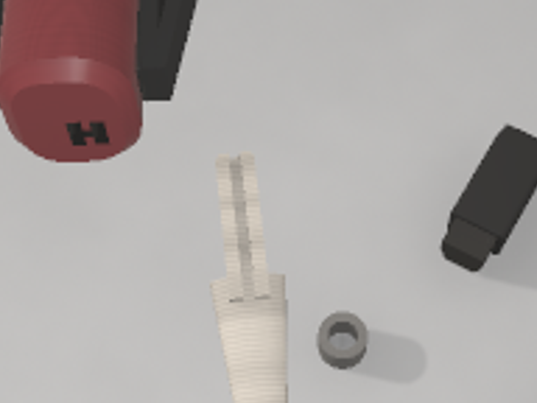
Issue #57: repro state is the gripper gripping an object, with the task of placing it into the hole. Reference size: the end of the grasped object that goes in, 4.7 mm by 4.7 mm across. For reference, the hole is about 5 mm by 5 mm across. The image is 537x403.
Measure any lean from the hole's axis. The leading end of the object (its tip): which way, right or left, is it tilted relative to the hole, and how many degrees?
Left, 5.7°
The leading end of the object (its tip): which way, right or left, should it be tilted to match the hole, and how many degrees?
Right, 5.7°
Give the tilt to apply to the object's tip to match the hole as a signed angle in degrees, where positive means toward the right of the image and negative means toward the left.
+5.7°
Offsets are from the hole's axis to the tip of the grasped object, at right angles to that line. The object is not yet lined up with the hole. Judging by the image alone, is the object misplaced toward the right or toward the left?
Toward the right
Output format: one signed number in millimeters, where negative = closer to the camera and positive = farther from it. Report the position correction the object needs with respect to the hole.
7
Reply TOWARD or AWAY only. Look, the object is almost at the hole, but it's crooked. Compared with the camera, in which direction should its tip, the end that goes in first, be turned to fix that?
AWAY
